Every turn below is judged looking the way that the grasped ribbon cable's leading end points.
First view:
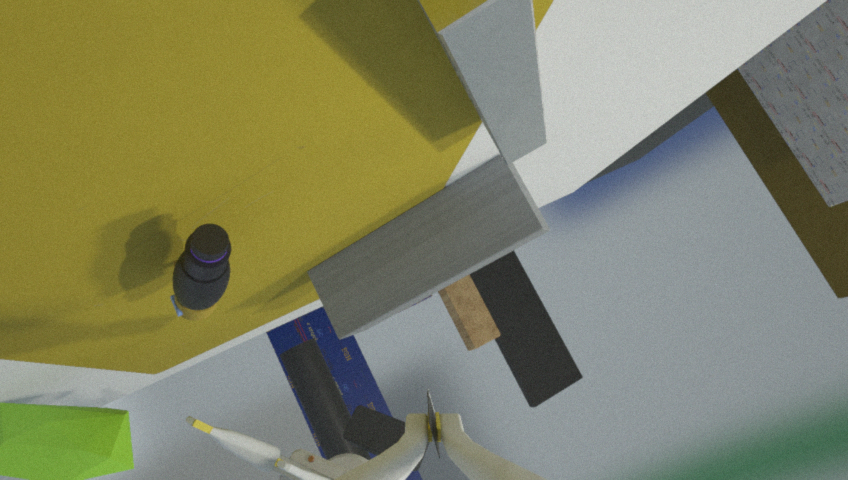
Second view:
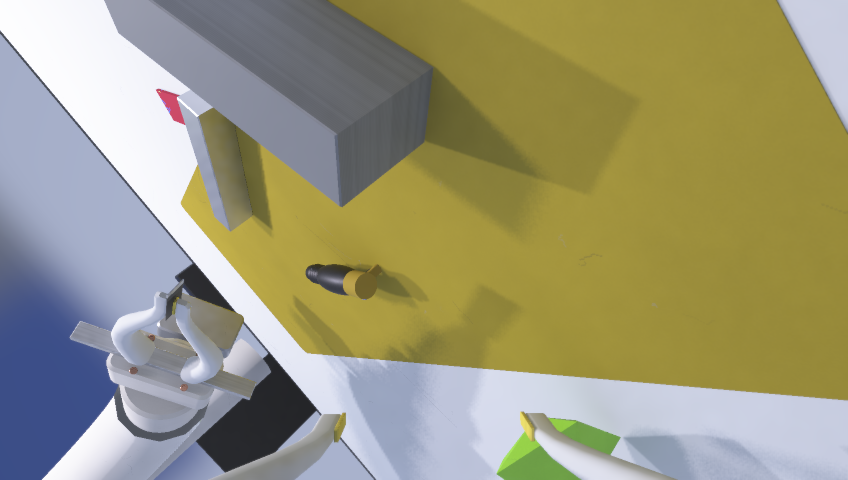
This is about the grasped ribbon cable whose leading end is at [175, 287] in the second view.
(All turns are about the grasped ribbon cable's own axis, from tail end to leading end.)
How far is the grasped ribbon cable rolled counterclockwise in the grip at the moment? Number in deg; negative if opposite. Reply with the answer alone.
+16.2
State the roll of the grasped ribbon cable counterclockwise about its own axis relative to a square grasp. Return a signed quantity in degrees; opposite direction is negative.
+16.2
